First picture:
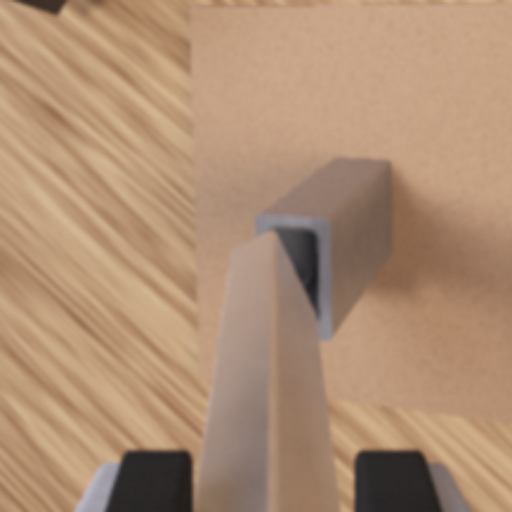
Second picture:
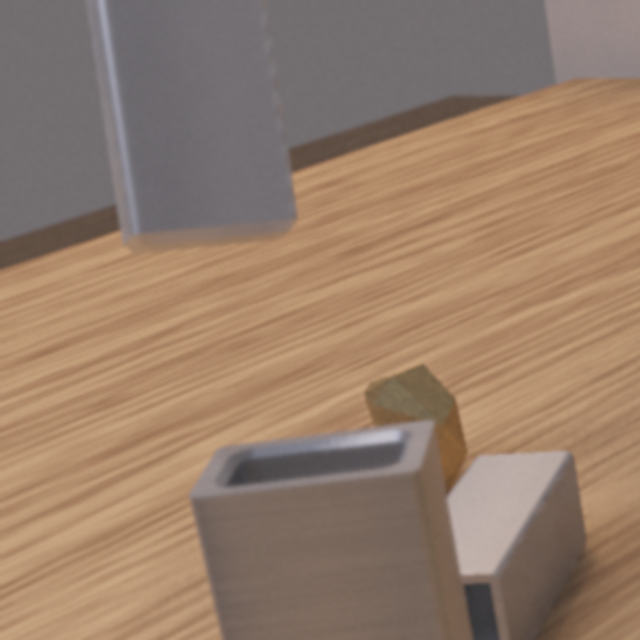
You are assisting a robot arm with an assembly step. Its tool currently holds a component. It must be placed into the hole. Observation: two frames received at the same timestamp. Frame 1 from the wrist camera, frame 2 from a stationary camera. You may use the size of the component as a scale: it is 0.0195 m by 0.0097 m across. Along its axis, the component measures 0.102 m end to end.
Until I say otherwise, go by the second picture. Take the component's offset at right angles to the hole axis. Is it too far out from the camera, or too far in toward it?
Too far out from the camera, 6.7 mm.
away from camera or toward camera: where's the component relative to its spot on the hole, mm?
away from camera, 6.7 mm
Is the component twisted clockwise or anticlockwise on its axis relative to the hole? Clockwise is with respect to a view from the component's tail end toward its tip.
Anticlockwise
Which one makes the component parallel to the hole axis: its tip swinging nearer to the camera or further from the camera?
Further
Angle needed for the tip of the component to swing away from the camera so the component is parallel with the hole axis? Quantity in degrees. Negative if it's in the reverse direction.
19
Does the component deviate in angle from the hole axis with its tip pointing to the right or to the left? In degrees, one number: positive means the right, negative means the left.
-3
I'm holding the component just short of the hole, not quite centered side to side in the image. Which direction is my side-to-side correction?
Rightward.
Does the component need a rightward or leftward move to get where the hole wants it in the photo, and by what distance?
Rightward, 6.5 mm
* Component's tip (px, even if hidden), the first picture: (273, 282)
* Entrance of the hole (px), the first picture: (293, 277)
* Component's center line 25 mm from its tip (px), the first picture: (273, 329)
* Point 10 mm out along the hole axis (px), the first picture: (278, 292)
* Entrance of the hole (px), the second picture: (314, 458)
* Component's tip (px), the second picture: (212, 242)
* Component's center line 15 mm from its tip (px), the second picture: (193, 116)
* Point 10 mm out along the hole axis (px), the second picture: (298, 379)
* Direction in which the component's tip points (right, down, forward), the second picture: [0.14, 0.99, 0.02]
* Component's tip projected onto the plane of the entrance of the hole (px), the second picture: (257, 451)
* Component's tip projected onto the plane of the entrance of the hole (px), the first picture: (313, 243)
